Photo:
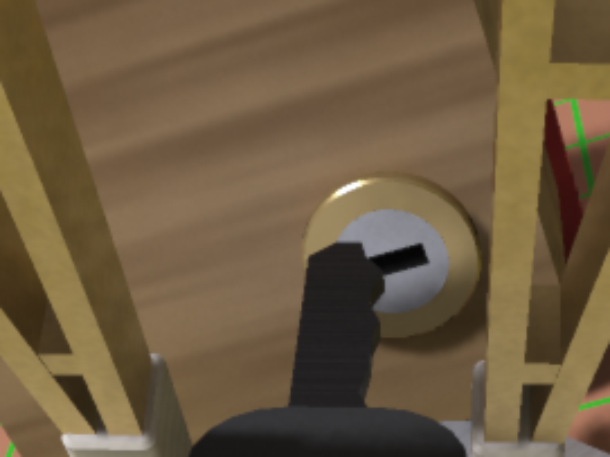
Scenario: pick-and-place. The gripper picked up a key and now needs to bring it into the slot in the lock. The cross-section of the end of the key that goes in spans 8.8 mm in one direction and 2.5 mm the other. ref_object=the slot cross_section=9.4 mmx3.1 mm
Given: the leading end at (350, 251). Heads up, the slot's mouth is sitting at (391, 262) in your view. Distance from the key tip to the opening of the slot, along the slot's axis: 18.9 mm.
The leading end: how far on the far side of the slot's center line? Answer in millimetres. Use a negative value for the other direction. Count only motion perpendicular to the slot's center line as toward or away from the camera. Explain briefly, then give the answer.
Leading end at (350, 251), slot at (391, 262)
Gap along the axis ≈ 18.9 mm
Pushed straight in, it lands at (360, 176)
Its miss has a component of 80.7 px closer to the camera
Scale that way ≈ 7.26 px/mm
Offset = 80.7 / 7.26 = 11.1 mm
Final answer: -11.1

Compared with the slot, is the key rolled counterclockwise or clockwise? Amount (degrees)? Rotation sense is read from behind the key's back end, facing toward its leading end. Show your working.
Across its leading end, its midline runs from (338, 251) to (361, 251)
Matched to the slot, that would run from (339, 254) to (361, 248)
So it's rolled about 18° clockwise
Final answer: 18° clockwise

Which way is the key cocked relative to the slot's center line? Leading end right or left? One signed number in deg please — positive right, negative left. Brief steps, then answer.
Leading end at (350, 251)
30 mm back along its center line: (334, 418)
If it were straight, that would be at (328, 402)
The difference has a component of 7.4 px right
At about 10.37 px/mm, that's 7.4 / 10.37 = 0.7 mm
Its back end leans asin(0.7 / 30) = 1° that way, so its leading end points left
Final answer: -1

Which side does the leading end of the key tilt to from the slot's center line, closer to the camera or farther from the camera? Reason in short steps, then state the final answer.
If it were straight, the key would be seen about 29° from end-on
It's seen about 32° from end-on
Its back end leans 32 - 29 = 3° farther from the camera, so its leading end points closer to the camera
Final answer: Closer

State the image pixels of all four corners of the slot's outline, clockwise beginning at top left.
(352, 261), (422, 242), (429, 263), (360, 282)

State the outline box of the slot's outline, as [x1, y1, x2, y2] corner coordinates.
[352, 242, 429, 282]

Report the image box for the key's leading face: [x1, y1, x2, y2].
[337, 241, 362, 261]

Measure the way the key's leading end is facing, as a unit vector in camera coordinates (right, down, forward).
[-0.01, -0.70, 0.72]
